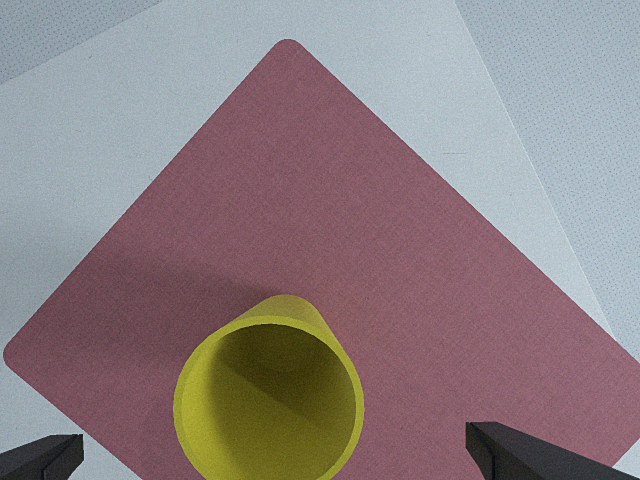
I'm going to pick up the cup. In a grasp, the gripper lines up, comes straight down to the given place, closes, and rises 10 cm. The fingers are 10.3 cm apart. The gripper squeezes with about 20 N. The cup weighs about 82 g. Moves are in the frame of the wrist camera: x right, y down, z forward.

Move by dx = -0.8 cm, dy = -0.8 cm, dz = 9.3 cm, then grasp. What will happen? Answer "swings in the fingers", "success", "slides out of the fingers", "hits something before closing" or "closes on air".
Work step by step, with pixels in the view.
Open fingertips: (175, 334) and (382, 329)
Their height above the table: 8.0 cm
Way in: clear.
The fingers overlap it by 3.1 cm from their tips.
Width at the pads: 7.1 cm
Once gripped, the pads press on it about 20° from head-on.
Weight: about 82 g
Center of mass: (279, 361), 2.5 cm horizontally from the middle of where it's gripped
The pads can hold that.
Answer: success

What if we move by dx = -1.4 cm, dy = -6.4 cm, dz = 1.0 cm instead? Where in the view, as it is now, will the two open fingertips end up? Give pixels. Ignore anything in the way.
(55, 211) and (404, 205)
